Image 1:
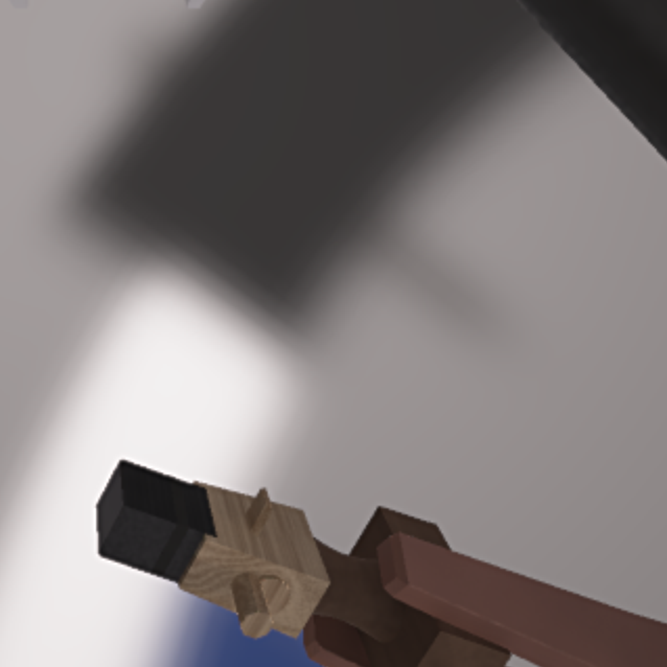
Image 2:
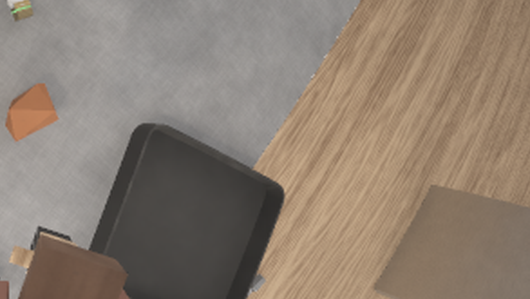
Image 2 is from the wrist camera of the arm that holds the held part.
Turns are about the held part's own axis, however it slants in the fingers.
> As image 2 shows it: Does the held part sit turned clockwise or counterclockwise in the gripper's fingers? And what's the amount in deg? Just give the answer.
clockwise, 18 degrees
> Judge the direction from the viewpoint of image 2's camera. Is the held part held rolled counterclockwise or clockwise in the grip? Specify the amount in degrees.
clockwise, 18 degrees
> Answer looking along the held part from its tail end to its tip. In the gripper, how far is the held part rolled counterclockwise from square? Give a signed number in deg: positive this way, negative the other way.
-18
